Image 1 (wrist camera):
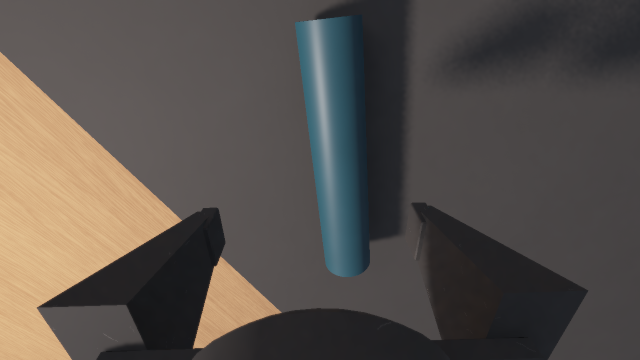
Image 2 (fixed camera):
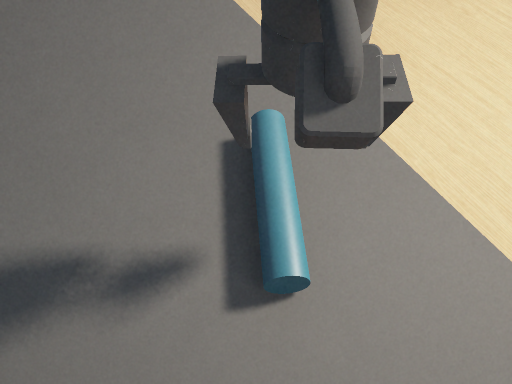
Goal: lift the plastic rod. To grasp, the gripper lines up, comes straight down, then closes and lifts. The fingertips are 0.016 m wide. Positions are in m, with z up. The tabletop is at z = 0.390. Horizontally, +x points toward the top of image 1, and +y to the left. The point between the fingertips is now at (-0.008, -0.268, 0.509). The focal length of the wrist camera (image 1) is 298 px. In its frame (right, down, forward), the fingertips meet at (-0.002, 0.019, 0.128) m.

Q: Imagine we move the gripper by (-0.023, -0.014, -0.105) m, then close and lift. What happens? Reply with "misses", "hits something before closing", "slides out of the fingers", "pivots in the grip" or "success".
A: success

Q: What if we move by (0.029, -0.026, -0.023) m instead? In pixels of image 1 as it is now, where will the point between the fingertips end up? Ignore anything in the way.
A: (372, 140)

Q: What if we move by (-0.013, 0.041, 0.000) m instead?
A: (224, 249)

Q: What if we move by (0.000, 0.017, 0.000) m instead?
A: (275, 223)

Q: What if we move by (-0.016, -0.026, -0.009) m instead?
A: (368, 237)
